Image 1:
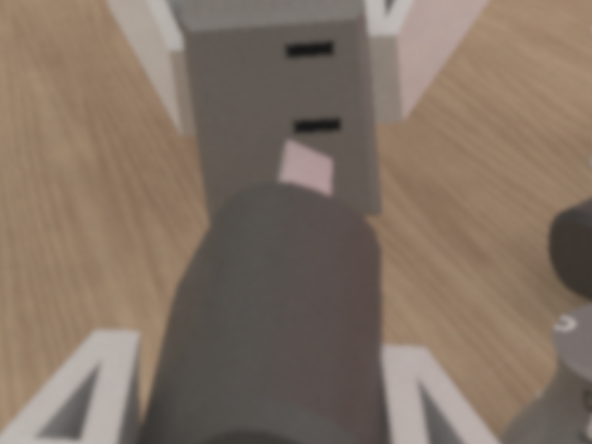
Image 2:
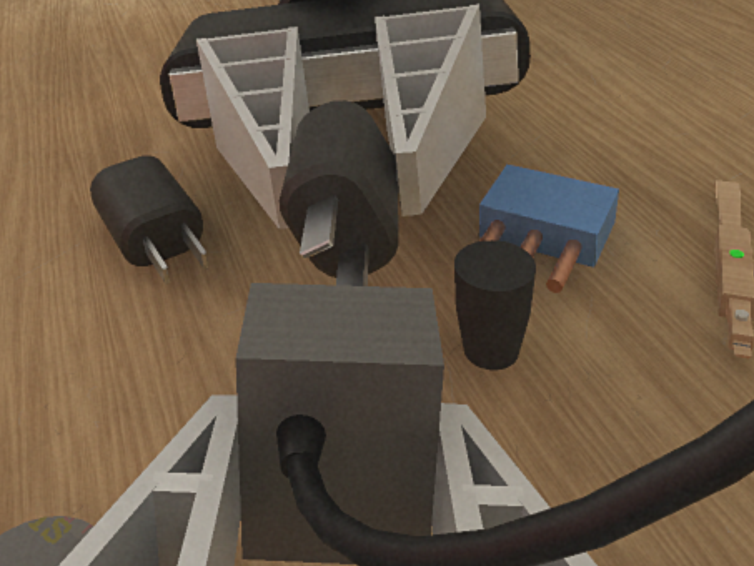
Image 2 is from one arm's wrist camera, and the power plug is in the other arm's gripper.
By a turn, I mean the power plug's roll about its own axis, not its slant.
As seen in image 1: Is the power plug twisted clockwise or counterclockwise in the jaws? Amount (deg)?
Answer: Clockwise, 23°
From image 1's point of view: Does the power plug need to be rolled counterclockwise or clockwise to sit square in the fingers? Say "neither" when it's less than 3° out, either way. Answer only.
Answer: Counterclockwise
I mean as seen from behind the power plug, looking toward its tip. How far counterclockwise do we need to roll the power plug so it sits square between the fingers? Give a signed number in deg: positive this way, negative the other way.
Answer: 23
